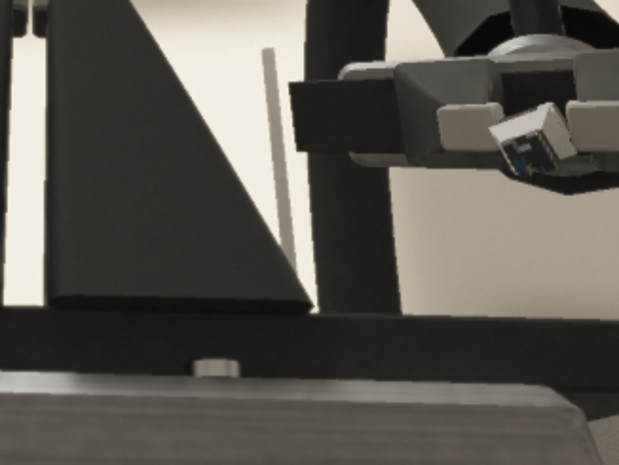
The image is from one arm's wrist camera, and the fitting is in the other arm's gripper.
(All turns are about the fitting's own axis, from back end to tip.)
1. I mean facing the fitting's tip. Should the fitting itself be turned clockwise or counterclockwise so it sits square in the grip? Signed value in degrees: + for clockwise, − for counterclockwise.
19.5
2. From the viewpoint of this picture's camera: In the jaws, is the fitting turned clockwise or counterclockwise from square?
counterclockwise
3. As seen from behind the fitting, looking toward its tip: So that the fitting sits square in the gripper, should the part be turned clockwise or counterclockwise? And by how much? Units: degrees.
19.5° counterclockwise
